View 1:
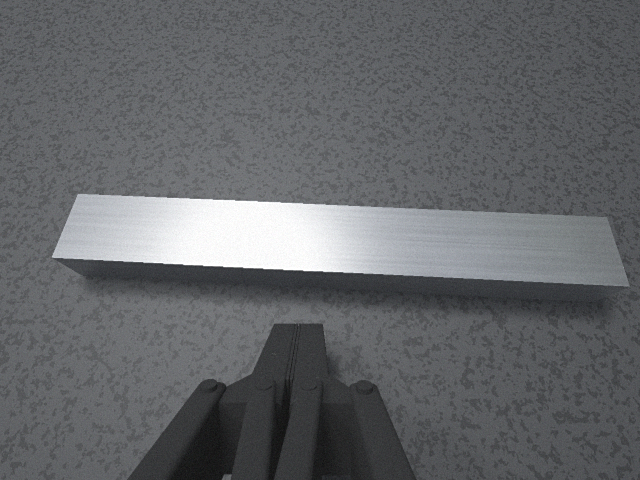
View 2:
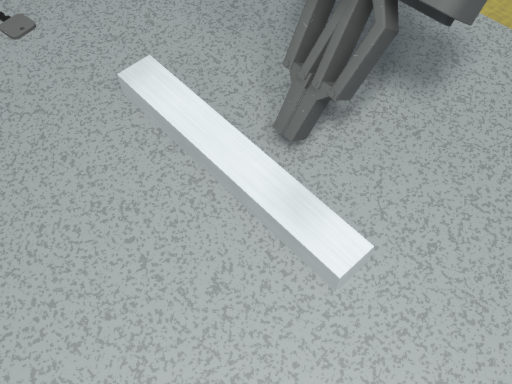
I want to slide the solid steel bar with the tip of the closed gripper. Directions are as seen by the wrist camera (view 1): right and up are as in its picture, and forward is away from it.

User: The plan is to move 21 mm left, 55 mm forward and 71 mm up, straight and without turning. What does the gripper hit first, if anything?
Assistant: The solid steel bar
